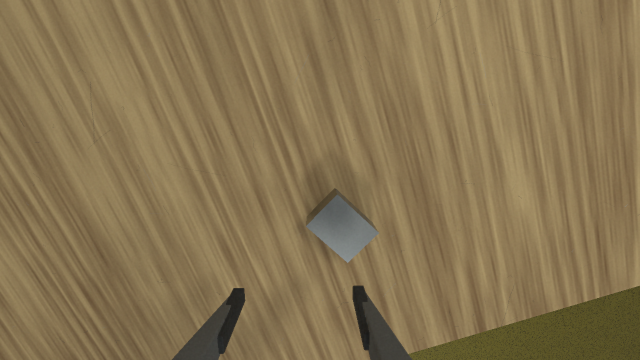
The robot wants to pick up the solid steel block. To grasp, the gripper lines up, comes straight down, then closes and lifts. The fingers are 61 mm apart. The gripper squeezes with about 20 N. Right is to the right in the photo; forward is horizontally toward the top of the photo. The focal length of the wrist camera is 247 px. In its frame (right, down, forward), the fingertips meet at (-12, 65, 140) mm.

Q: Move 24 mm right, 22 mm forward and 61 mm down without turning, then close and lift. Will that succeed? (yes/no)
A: yes

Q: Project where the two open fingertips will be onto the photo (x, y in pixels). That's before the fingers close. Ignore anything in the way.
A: (295, 218) and (371, 217)

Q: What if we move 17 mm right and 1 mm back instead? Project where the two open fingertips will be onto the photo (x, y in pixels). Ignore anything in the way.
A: (274, 296) and (381, 293)

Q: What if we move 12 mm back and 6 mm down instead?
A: (249, 306) and (350, 303)

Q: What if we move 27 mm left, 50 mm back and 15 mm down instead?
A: (215, 346) and (307, 343)

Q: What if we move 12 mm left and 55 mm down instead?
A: (249, 248) and (327, 247)

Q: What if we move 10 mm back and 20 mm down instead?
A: (254, 287) and (347, 286)

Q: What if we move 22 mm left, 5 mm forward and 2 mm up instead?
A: (203, 290) and (314, 287)

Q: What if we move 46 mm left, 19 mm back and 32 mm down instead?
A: (194, 289) and (280, 288)

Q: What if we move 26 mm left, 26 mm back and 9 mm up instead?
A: (195, 347) and (306, 344)
